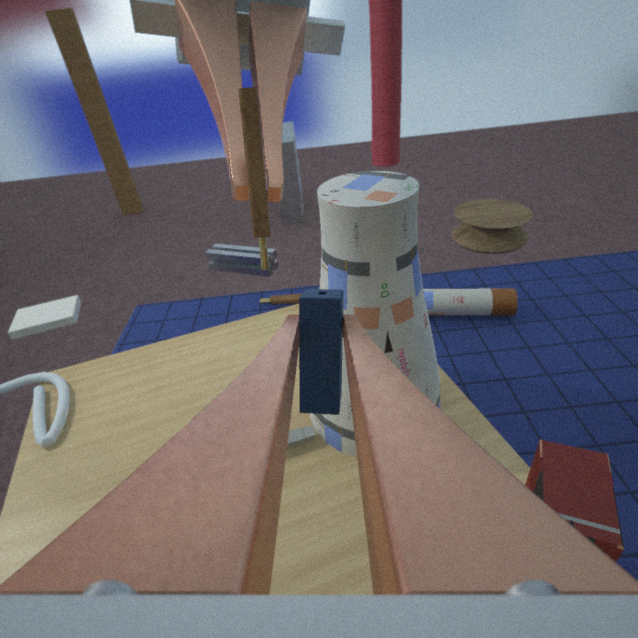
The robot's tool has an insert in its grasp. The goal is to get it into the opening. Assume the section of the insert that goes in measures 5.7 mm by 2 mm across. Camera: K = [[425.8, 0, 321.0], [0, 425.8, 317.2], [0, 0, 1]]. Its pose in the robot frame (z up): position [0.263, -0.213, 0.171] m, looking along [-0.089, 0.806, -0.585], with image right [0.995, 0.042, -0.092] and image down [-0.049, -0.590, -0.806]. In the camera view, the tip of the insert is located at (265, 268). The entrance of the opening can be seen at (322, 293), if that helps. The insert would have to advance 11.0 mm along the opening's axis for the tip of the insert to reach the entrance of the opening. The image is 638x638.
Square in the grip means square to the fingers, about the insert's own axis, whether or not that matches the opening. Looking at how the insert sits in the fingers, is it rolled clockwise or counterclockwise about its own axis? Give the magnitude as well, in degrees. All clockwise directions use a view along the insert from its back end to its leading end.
7.5° clockwise
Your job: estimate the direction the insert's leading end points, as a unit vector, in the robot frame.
[0.00, -0.39, -0.92]
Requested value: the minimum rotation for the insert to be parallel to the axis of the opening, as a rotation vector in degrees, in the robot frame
[0, 4, -2]
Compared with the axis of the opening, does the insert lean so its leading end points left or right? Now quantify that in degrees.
4.2° right
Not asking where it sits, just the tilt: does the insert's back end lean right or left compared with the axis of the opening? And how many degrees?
4.2° left
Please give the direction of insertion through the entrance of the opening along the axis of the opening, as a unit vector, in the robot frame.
[-0.08, -0.39, -0.92]
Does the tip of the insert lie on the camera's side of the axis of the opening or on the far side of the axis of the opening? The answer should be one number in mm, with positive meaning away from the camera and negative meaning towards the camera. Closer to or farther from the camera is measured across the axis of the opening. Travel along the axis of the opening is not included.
-22
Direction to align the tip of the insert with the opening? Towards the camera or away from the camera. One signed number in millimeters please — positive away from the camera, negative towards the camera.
22
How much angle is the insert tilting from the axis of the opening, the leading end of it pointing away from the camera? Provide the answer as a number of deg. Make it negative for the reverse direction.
-0.3
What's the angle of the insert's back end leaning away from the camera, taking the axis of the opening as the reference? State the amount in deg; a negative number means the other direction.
0.3
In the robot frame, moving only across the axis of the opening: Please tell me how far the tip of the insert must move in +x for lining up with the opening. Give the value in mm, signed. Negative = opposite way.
15
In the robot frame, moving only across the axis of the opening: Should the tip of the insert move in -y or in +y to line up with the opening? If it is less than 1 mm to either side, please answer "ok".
+y
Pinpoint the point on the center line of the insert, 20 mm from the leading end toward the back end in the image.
(258, 197)
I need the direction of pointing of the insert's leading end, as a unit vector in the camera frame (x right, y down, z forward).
[0.07, 0.97, 0.23]
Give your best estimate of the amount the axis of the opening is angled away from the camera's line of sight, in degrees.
80.0
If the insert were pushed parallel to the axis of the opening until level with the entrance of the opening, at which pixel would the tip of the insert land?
(266, 306)
